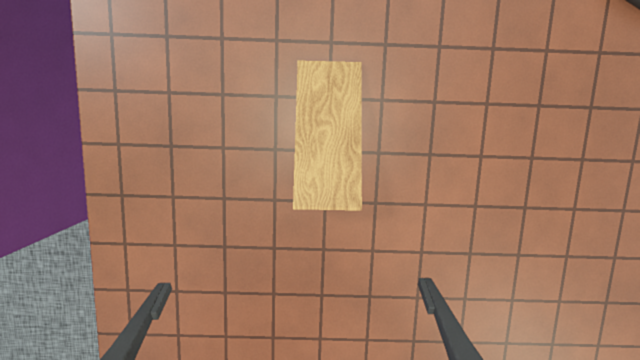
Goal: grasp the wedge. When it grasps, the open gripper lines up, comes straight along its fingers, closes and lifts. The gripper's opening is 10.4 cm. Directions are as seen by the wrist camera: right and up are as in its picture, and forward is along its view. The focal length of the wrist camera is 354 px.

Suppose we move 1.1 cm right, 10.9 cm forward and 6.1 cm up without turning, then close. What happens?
It's held firmly, and lifts cleanly.

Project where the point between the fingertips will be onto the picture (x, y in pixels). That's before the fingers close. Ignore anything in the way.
(320, 155)

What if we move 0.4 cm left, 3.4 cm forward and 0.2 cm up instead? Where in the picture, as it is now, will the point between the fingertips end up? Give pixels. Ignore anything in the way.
(292, 259)

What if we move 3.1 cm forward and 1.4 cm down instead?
(299, 293)
